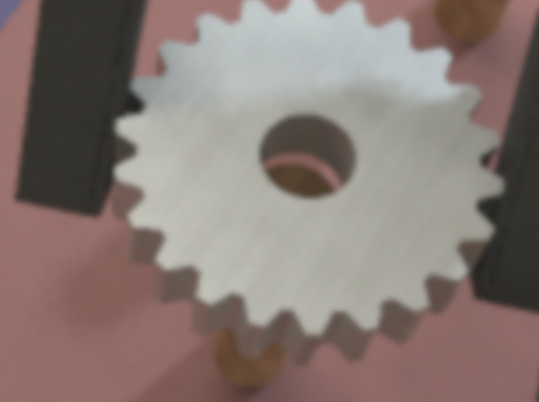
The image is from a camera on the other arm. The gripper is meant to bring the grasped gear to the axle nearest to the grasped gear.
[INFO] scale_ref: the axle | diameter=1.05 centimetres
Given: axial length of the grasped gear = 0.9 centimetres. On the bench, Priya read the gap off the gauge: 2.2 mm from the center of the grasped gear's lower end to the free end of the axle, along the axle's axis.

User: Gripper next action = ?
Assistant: It's lined up and straight, so slide it straight on.
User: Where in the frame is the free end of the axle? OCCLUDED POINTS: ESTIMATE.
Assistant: (293, 203)
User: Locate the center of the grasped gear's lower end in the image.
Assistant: (296, 194)
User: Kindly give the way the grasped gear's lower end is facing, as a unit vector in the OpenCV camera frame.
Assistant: [0.02, 0.43, 0.90]
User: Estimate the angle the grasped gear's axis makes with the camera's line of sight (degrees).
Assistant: 28°
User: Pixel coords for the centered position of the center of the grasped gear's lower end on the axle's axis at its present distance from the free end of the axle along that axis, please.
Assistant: (296, 194)
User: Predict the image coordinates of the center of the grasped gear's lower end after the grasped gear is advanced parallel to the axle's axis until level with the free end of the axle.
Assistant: (293, 203)
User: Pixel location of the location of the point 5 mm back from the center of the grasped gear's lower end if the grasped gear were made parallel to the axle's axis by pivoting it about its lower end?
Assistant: (302, 174)
